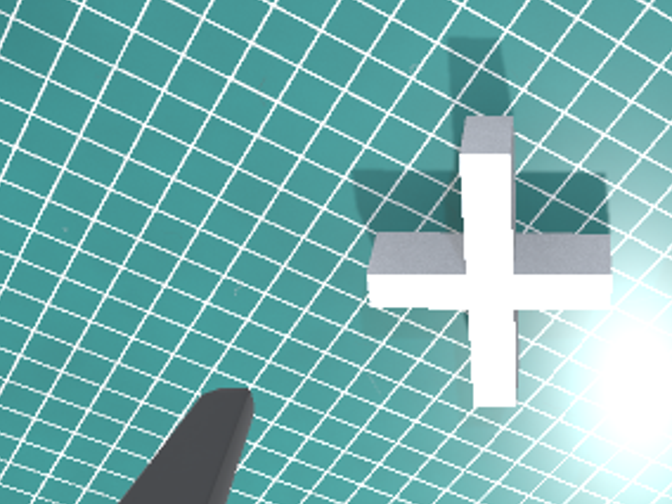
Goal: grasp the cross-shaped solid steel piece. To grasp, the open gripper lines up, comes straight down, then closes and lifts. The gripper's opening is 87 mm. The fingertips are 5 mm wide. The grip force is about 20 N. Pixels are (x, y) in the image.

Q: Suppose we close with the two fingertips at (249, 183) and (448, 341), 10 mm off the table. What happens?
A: A finger catches its edge, and pushes it aside.
